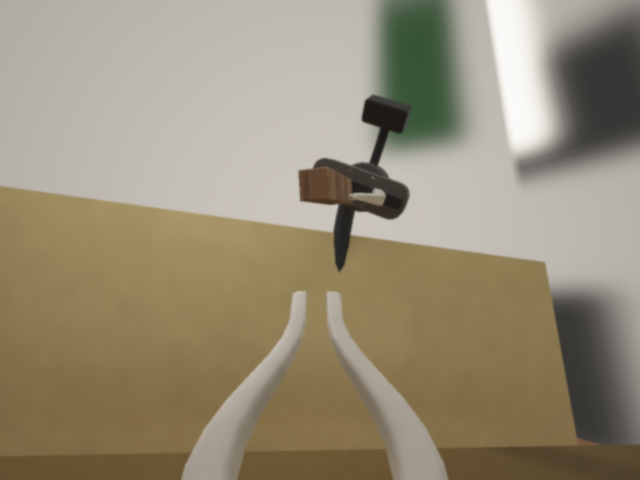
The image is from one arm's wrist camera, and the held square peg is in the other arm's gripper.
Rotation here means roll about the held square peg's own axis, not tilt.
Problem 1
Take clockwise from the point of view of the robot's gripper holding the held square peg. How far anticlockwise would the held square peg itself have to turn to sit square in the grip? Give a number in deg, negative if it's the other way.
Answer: 24
